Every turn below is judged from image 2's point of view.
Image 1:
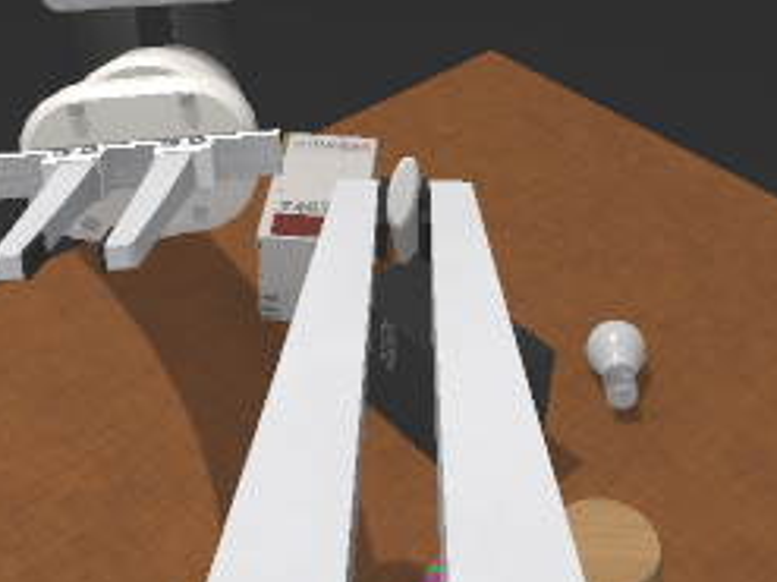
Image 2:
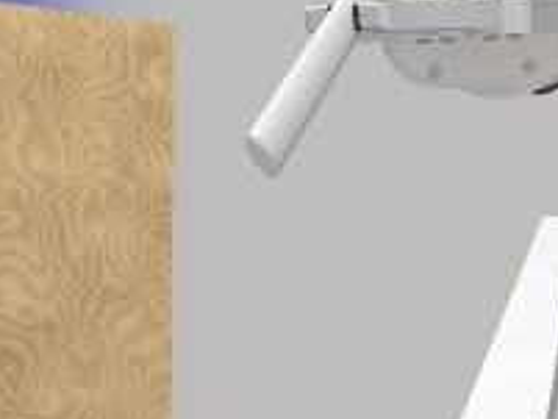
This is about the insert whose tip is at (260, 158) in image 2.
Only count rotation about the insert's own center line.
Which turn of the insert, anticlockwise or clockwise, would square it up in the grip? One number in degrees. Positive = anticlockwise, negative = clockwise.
-9
